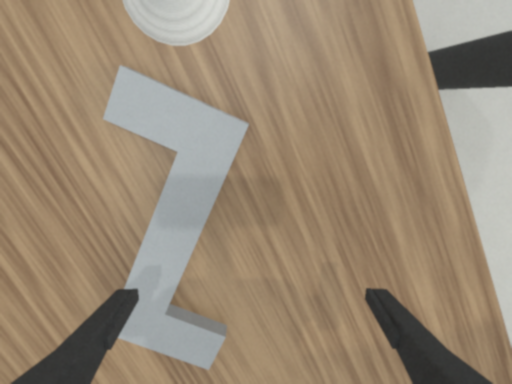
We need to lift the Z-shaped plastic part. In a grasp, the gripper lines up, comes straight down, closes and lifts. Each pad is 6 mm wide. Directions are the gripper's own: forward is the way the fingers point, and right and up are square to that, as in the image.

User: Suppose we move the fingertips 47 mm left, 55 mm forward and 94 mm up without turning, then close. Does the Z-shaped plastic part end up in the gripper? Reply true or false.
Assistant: false
